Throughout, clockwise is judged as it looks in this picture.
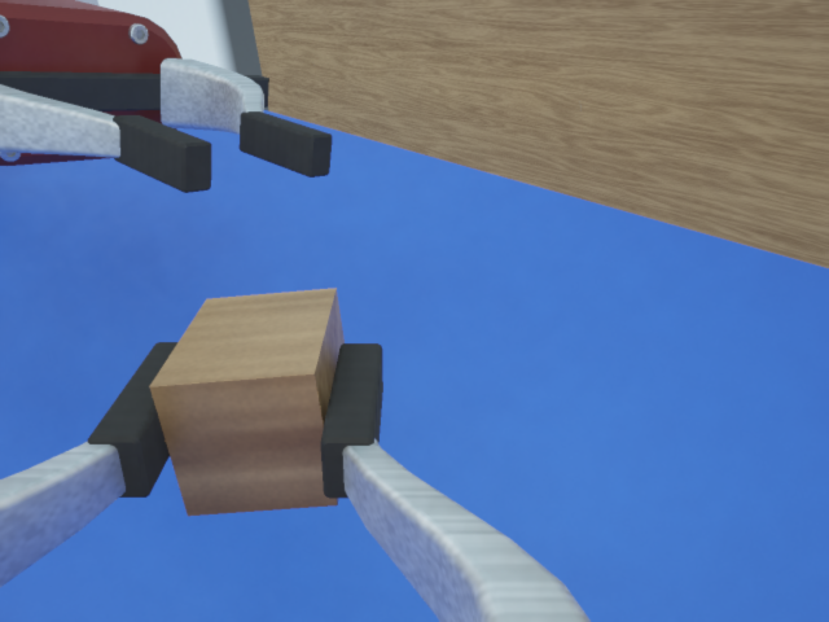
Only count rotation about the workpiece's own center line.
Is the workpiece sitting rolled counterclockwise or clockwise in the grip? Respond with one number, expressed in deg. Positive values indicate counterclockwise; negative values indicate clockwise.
5
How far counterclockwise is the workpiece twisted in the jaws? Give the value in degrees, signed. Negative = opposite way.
5
